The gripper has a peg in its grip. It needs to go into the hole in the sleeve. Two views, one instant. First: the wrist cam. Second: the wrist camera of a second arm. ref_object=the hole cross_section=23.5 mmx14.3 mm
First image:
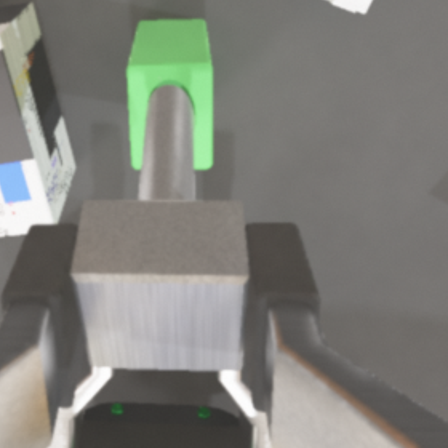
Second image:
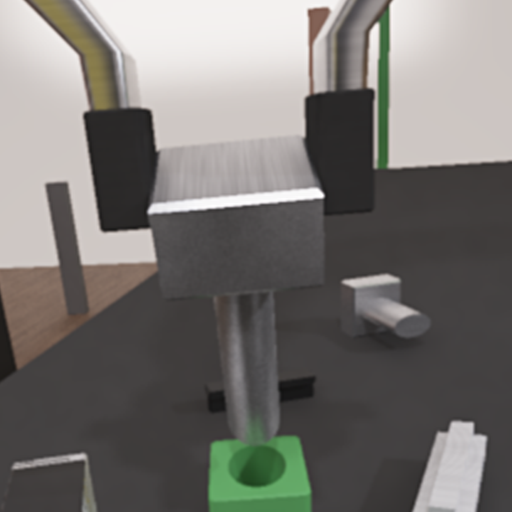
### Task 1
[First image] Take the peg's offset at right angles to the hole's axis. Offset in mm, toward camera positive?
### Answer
5.0 mm

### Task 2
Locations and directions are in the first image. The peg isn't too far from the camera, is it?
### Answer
No, it isn't.

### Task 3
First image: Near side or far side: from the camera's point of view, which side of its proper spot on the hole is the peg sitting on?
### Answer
Near side

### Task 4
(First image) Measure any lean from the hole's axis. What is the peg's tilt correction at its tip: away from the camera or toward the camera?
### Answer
The tip needs 17° away from the camera.
